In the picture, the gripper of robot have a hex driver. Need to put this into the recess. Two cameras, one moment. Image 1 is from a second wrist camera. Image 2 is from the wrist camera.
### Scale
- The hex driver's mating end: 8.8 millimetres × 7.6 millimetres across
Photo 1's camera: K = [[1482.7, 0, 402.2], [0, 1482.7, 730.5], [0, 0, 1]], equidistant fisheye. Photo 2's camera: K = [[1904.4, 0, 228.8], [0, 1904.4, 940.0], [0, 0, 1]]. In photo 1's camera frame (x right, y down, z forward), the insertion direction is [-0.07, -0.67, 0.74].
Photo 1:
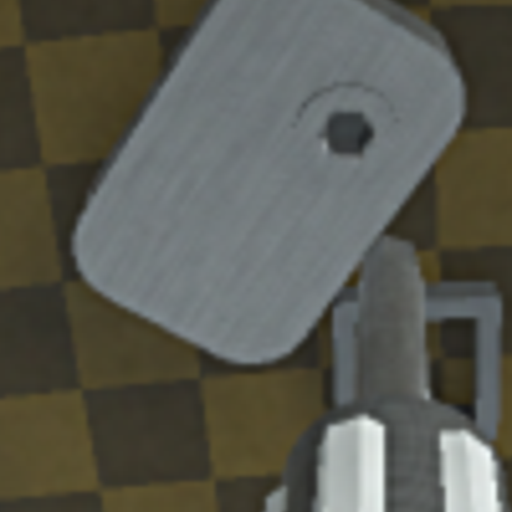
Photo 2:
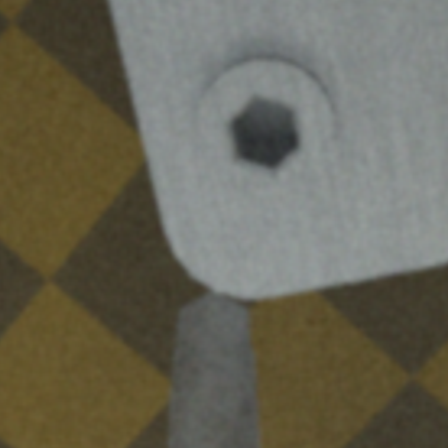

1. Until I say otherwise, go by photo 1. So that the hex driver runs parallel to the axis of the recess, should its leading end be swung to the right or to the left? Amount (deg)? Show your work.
Leading end at (390, 261)
50 mm back along its center line: (392, 413)
If it were straight, that would be at (418, 431)
The difference has a component of 23.4 px to the left
At about 8.56 px/mm, that's 23.4 / 8.56 = 2.7 mm
Its rear end leans asin(2.7 / 50) = 3° that way, so its leading end points to the right
Final answer: 3° left
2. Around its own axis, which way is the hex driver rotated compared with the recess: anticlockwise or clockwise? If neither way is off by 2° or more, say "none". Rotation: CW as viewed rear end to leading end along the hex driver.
clockwise
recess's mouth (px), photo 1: (347, 135)
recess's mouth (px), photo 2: (265, 135)
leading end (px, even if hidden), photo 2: (213, 328)
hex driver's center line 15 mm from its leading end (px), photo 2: (213, 382)
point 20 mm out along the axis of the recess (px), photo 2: (256, 185)
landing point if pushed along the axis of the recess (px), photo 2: (246, 158)
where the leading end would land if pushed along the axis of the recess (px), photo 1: (369, 133)
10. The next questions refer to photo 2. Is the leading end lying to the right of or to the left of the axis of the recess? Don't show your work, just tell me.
left
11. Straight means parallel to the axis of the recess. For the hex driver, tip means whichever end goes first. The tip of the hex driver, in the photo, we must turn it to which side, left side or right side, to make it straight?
right
